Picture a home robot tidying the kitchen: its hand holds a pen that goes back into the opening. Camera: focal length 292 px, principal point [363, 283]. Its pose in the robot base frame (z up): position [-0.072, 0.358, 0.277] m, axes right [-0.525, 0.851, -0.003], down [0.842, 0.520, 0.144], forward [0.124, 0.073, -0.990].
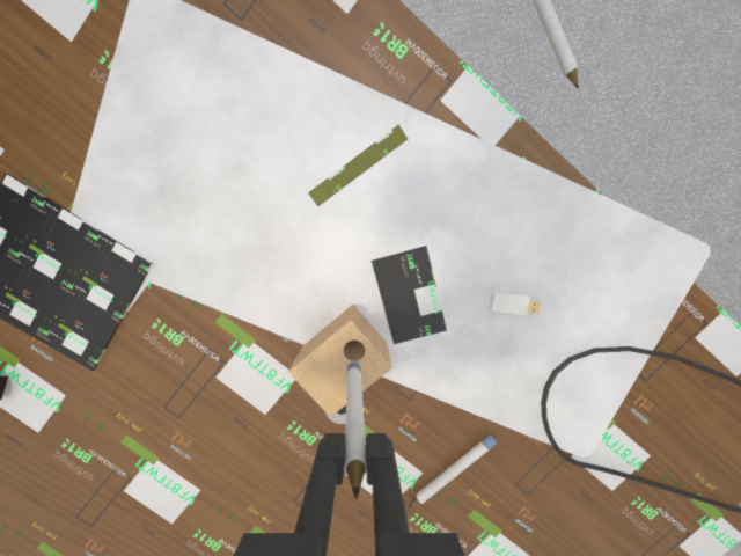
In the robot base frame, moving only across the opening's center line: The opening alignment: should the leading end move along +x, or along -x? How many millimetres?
11.6 mm -x
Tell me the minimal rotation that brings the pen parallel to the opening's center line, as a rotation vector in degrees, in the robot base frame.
[2, 0, 0]
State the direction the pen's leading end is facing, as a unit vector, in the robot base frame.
[0.01, -0.04, -1.00]
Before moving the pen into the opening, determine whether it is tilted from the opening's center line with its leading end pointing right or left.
Left
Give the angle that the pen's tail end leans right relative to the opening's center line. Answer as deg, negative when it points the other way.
2.4
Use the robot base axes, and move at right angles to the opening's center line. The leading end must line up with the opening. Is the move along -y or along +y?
-y
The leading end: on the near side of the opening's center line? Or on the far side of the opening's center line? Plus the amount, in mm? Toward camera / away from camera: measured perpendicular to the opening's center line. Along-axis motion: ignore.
13.5 mm to the far side
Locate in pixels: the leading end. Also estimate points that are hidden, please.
[354, 367]
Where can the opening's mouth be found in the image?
[354, 350]
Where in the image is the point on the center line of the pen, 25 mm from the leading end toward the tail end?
[354, 383]
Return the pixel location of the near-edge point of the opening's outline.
[355, 340]
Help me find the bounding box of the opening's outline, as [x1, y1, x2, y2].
[343, 340, 365, 361]
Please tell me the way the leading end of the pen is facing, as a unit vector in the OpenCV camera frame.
[-0.04, -0.16, 0.99]
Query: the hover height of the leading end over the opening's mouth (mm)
0.3
